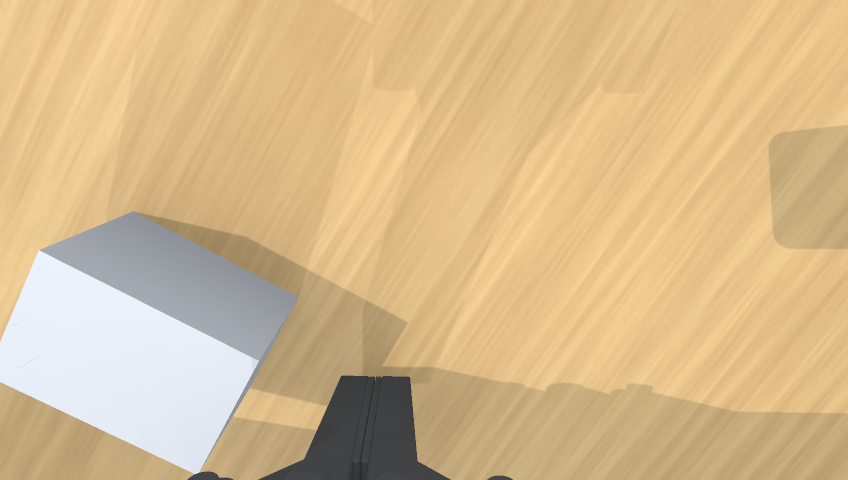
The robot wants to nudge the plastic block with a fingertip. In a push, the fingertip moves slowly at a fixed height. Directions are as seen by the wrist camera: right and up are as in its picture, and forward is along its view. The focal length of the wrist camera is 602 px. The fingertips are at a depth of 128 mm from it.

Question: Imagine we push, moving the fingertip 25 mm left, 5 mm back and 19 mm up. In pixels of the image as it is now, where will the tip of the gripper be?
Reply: (254, 325)

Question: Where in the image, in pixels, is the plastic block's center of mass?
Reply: (162, 331)

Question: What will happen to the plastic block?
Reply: It slides, and turns counterclockwise by about 20° (seen from above).

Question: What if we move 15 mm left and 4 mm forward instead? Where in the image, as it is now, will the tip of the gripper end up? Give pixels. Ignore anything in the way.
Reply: (307, 407)

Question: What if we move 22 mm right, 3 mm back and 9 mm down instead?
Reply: (482, 461)
